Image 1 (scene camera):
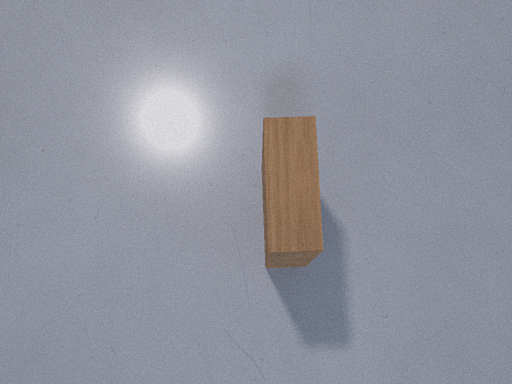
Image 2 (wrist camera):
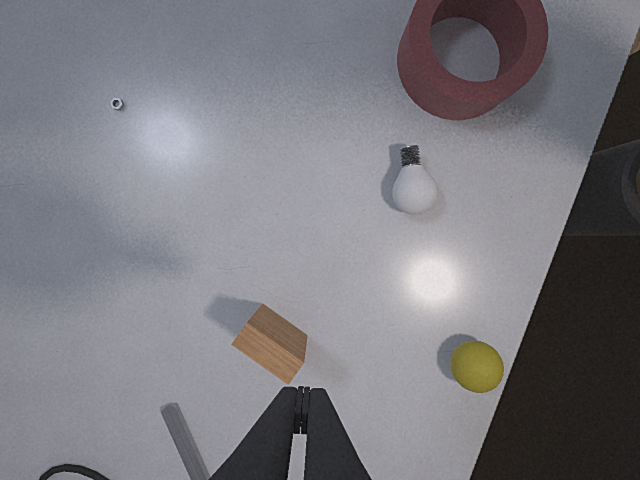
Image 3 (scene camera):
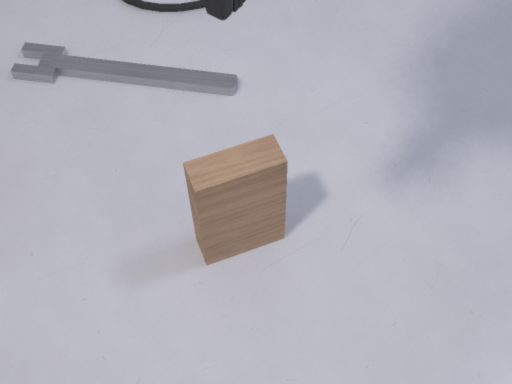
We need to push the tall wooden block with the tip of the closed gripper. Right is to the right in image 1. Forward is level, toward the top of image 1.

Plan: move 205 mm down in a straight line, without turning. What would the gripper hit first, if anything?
Nothing
